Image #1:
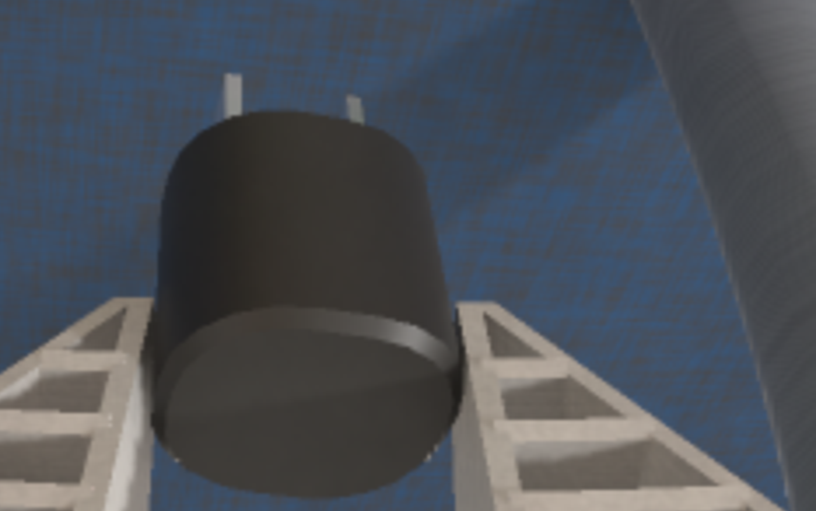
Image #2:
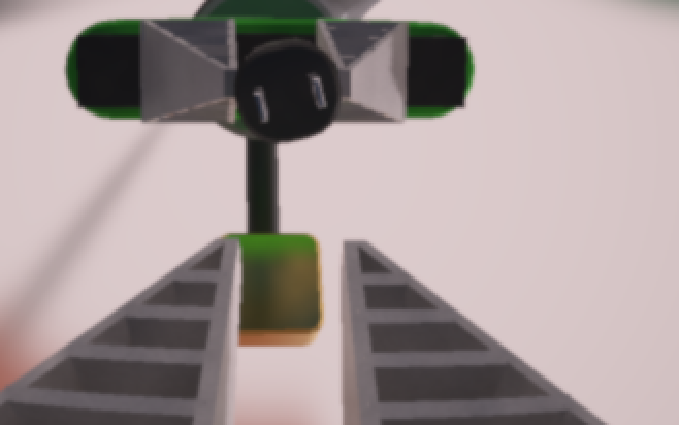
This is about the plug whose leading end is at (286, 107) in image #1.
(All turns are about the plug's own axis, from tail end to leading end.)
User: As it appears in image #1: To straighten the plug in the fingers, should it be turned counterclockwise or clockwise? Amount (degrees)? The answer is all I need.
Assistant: Counterclockwise, 14.4 degrees
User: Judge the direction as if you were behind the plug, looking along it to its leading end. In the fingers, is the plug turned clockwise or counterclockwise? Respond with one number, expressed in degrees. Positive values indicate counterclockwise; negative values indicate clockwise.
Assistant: -14.4
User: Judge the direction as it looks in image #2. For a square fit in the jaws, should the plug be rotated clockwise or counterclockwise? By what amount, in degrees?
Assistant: Clockwise, 14.4 degrees
